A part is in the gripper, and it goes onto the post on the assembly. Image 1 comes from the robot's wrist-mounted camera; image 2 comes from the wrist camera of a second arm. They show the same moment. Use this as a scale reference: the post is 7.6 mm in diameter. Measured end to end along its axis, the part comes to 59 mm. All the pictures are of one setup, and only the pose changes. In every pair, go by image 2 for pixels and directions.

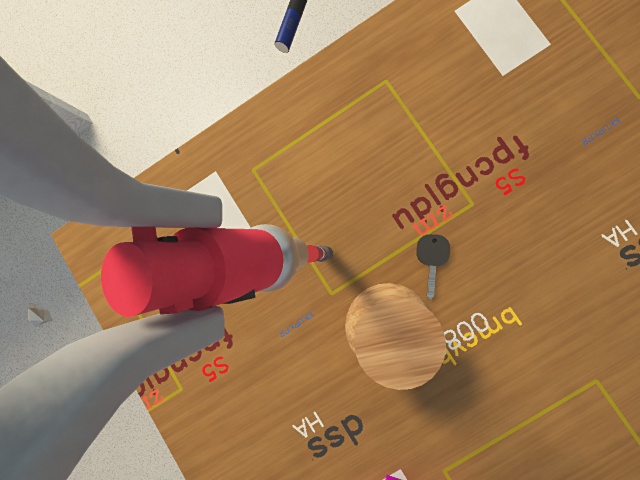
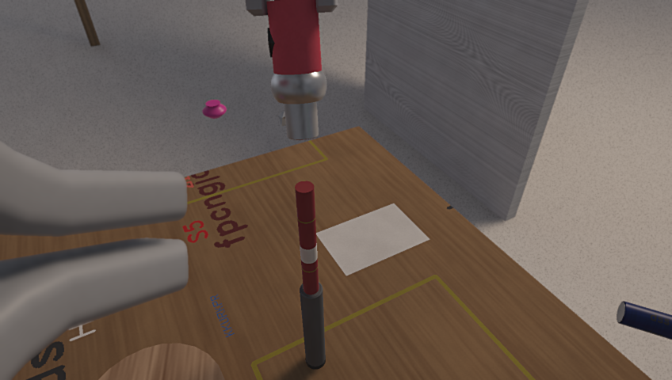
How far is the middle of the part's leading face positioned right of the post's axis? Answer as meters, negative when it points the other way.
0.001
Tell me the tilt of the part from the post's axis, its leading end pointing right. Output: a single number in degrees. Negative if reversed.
1
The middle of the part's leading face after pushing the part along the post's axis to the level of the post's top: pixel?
[305, 181]

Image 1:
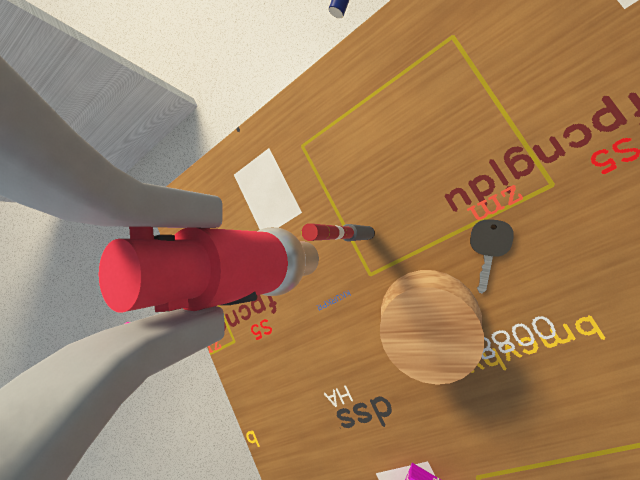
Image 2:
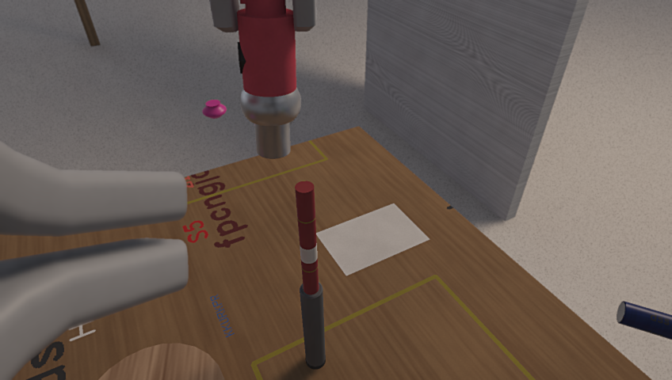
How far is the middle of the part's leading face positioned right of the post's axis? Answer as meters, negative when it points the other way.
-0.010
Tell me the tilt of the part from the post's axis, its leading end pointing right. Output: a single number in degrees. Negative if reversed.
-3
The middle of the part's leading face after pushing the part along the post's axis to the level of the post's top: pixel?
[279, 198]

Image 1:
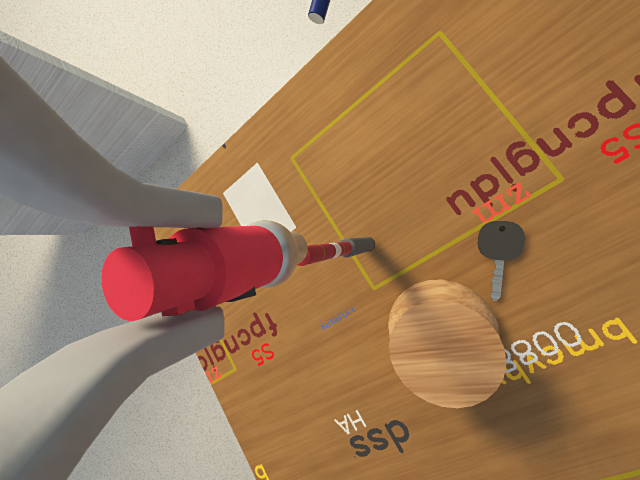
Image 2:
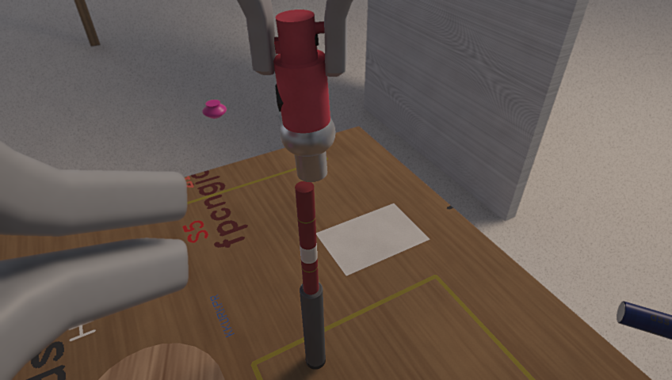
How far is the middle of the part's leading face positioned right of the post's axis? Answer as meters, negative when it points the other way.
0.003
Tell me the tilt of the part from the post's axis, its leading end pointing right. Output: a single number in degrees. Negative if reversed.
3
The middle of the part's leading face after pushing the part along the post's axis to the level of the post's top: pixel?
[313, 186]
